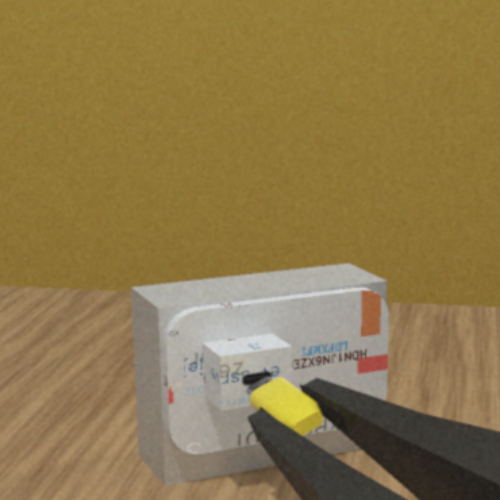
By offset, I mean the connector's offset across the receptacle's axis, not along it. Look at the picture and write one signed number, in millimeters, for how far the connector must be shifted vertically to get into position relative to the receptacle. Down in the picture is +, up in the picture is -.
-1.8 mm
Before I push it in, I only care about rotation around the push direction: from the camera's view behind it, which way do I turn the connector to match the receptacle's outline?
Clockwise
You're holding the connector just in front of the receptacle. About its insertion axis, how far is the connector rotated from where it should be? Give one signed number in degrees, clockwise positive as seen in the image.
-21°
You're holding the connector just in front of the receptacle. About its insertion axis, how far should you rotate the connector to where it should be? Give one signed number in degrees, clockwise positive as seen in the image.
+21°
